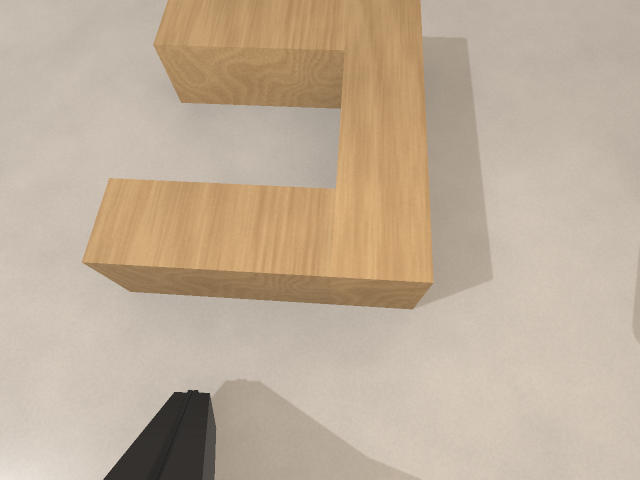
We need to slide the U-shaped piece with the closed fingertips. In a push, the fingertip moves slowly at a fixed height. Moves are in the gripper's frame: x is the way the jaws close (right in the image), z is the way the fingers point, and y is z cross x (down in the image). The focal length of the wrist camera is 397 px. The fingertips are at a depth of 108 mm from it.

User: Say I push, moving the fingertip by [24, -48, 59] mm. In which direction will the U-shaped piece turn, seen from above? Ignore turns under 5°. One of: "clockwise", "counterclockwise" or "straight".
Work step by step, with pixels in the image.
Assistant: The push goes from [197, 407] to [296, 171].
In the image, it goes mostly up.
The center of mass is at [303, 140]. Projected to the push's height, it's at [304, 153].
The push's line passes through the center of mass.
Pushing up, through the center of mass, slides it with almost no turn.
Answer: straight
